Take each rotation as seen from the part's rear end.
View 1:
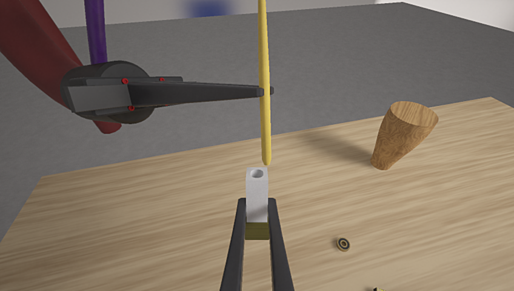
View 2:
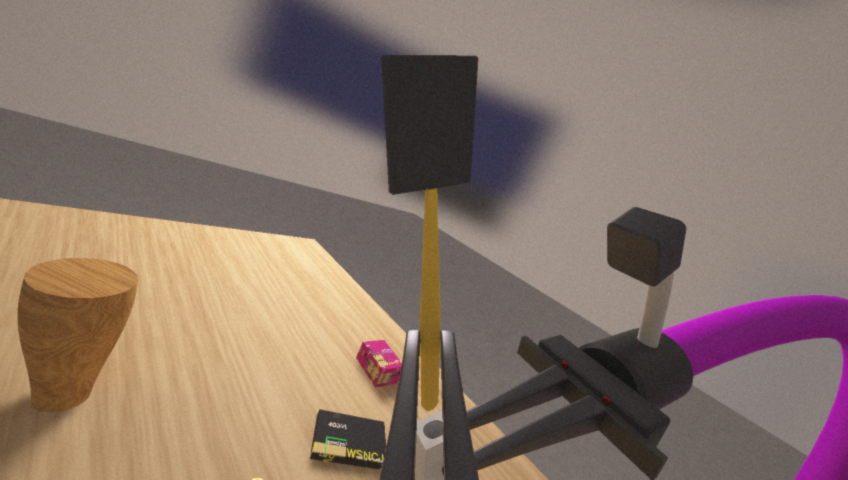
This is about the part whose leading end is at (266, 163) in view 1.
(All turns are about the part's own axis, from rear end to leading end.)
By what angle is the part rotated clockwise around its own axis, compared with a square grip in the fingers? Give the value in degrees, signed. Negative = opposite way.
-26
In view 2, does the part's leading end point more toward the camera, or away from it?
away
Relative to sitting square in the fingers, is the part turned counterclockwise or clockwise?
counterclockwise
